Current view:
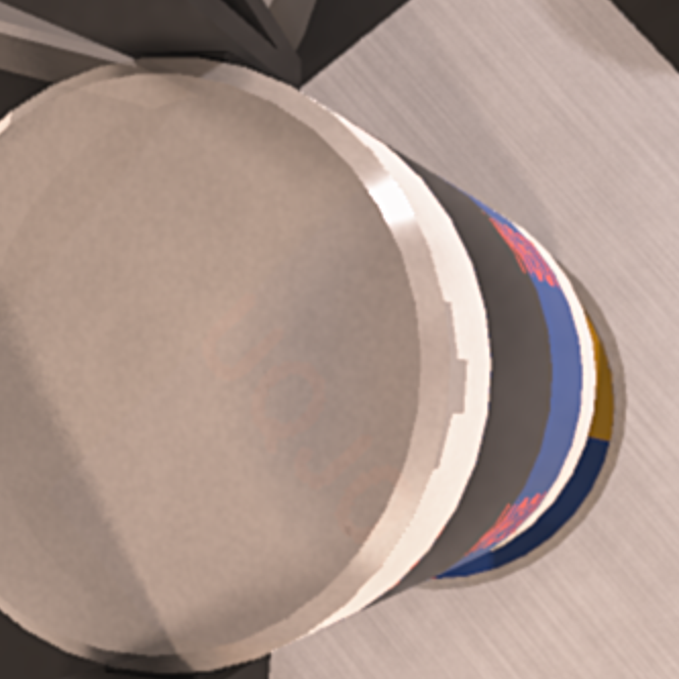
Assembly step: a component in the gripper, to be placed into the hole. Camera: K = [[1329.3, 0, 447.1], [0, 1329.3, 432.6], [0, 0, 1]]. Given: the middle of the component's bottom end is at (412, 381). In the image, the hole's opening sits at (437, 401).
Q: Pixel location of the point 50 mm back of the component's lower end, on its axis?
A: (286, 374)

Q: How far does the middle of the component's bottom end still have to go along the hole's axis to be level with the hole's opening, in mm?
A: Hard to tell from nearly end-on: probably 13 to 38 mm. A look from the side would settle it.

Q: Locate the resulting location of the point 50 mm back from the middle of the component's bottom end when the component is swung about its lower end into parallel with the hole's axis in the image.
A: (358, 289)

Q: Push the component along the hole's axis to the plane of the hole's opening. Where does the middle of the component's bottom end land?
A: (434, 420)

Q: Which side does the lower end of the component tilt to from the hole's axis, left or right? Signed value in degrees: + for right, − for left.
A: 10

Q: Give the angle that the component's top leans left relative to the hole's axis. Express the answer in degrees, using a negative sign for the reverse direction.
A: 10

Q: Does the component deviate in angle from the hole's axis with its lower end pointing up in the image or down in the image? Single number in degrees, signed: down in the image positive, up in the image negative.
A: -11

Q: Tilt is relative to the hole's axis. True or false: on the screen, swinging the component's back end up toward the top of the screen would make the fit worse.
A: False

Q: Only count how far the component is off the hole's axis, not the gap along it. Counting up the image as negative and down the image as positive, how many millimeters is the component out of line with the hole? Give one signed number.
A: +3 mm
